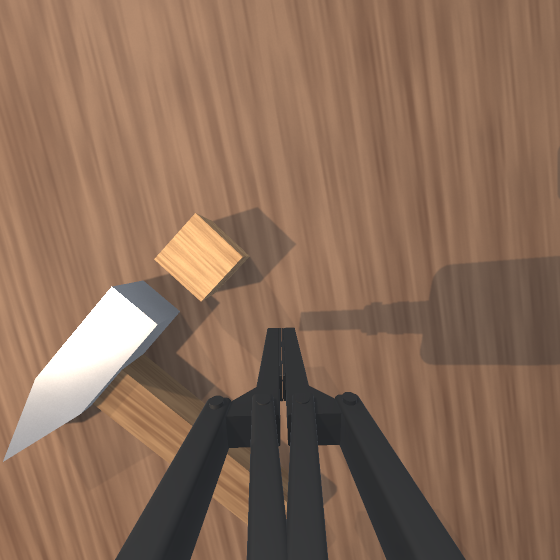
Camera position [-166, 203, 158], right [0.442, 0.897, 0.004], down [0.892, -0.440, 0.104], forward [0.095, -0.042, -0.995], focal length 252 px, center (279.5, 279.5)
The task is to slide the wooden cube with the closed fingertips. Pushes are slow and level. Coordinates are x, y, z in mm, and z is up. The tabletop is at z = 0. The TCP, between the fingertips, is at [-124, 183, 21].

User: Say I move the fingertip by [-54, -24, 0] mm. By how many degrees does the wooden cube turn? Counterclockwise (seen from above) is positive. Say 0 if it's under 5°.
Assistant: -40
